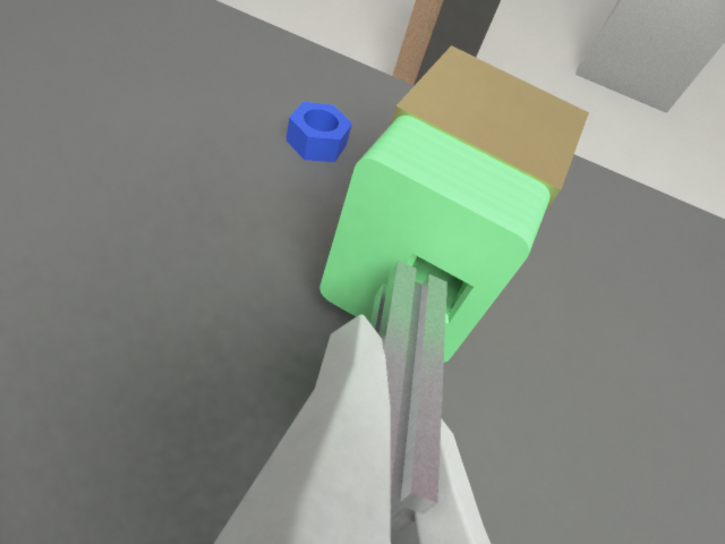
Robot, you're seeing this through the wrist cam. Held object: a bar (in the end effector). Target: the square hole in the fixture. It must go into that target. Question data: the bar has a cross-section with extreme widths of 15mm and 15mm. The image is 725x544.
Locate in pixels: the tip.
(410, 289)
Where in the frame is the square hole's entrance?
(431, 289)
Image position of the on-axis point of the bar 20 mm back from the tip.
(404, 341)
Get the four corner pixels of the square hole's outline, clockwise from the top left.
(415, 259), (466, 287), (446, 318), (398, 292)
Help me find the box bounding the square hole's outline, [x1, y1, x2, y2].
[398, 259, 466, 318]
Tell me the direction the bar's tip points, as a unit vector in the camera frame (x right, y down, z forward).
[0.15, -0.64, 0.76]
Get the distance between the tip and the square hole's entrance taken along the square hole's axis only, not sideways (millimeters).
6.0
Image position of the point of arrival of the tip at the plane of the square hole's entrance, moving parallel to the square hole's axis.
(418, 275)
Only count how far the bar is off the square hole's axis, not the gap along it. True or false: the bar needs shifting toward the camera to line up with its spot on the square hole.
False
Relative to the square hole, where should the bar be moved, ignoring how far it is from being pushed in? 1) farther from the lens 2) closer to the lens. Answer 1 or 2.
1
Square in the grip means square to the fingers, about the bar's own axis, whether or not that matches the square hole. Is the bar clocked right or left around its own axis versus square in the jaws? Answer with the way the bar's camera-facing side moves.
left
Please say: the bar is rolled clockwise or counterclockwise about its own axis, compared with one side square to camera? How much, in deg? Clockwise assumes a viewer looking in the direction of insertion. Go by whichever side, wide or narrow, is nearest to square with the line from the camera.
21° clockwise
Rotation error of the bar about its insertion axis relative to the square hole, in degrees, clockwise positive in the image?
+7
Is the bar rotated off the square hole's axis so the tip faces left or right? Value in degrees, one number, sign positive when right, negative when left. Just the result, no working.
-15
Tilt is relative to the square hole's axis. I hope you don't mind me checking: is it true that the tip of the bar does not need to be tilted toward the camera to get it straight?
No
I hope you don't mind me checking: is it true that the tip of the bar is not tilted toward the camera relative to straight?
Yes
